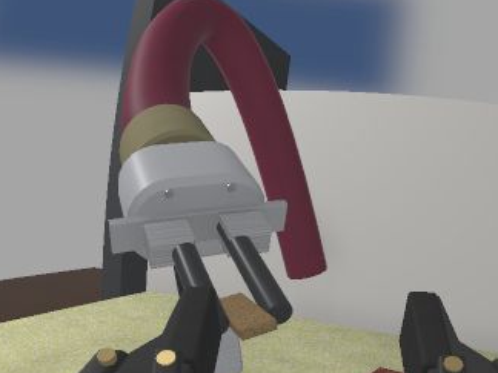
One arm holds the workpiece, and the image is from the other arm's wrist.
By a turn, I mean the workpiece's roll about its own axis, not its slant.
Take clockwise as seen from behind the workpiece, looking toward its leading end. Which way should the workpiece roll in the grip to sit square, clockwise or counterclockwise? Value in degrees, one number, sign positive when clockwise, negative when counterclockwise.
-7.1

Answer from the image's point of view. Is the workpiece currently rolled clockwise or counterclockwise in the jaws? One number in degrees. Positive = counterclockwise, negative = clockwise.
7.1
